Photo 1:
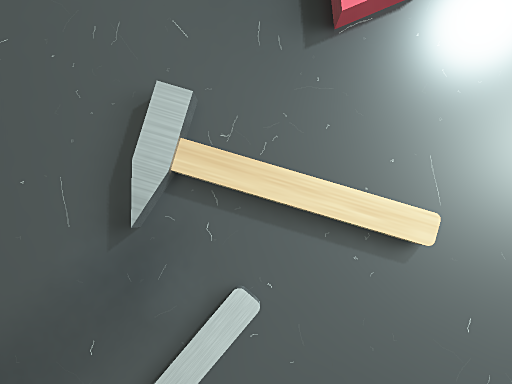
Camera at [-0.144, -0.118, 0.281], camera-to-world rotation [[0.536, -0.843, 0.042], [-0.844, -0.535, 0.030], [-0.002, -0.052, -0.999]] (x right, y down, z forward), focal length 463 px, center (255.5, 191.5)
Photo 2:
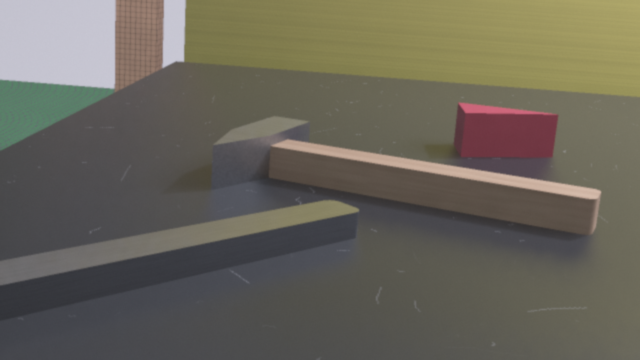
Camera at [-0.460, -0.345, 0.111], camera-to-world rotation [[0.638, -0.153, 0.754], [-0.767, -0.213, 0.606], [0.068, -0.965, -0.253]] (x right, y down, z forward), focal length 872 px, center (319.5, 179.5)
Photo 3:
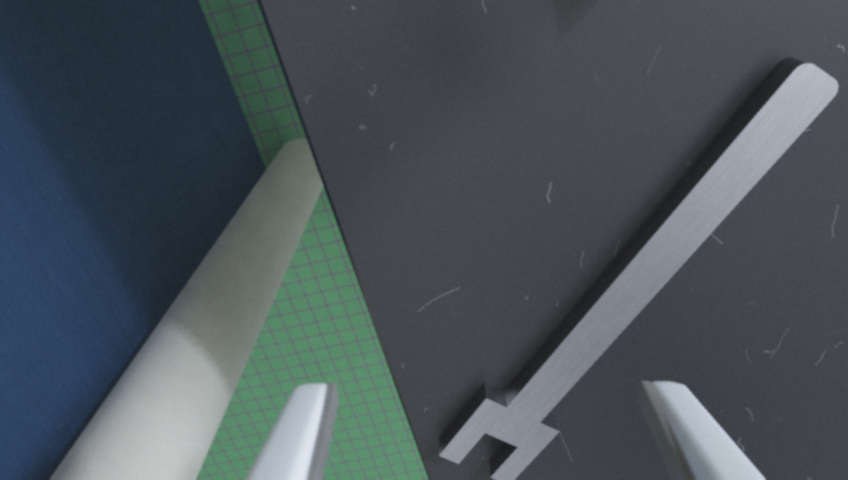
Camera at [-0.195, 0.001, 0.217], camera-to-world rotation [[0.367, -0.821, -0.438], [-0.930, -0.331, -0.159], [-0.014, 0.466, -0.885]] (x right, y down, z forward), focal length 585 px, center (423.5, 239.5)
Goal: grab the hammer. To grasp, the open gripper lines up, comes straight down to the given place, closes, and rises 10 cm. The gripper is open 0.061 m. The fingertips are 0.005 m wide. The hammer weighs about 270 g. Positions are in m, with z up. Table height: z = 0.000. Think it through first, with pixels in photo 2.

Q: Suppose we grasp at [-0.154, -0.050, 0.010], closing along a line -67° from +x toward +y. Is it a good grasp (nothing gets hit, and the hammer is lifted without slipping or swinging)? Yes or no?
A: Open fingertips: [189, 147] and [303, 163]
Their height above the table: 0.010 m
Way in: a finger hits the hammer at [303, 151].
Answer: No
